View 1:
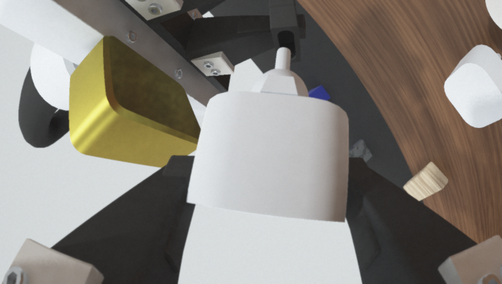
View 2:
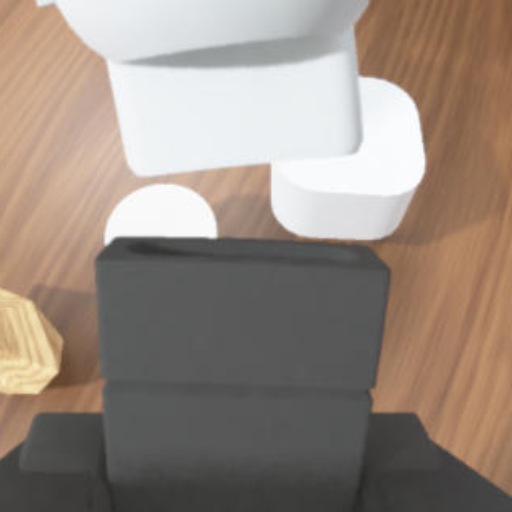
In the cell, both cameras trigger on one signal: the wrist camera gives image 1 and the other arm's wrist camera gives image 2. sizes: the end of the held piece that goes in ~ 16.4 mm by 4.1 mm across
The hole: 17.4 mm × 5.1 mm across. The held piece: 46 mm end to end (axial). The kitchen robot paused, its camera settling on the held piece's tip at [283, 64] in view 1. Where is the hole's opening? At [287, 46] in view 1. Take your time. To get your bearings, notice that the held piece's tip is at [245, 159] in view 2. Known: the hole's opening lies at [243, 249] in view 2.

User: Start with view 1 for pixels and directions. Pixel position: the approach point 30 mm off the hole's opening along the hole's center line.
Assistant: [293, 134]
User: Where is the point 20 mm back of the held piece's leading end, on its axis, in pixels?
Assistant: [277, 120]
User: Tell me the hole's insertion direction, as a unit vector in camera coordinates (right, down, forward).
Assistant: [-0.01, -0.98, 0.17]
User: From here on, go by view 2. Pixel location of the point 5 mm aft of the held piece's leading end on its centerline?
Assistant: [234, 88]
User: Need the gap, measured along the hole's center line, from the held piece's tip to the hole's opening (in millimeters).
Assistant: 6.8
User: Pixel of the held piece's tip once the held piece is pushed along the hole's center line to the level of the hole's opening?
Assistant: [242, 254]
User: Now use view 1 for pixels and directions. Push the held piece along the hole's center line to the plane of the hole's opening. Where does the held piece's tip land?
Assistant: [282, 47]
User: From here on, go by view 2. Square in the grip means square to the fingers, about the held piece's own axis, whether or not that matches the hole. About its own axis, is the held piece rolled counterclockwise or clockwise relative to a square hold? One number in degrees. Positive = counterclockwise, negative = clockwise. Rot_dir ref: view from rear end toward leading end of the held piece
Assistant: 5
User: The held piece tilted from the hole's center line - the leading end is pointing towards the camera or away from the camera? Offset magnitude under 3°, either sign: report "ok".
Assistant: Away
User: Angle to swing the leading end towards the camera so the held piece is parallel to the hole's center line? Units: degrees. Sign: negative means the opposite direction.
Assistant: 7
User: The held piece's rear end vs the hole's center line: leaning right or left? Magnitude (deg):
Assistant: 9° left
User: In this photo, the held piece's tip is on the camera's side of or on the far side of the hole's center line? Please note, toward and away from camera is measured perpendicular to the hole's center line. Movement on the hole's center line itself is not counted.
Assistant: Camera's side
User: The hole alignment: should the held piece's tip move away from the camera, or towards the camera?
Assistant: Away
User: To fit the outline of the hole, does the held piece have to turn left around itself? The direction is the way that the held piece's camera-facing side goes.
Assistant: No
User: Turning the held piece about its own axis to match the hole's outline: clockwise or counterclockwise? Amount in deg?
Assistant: 7° counterclockwise
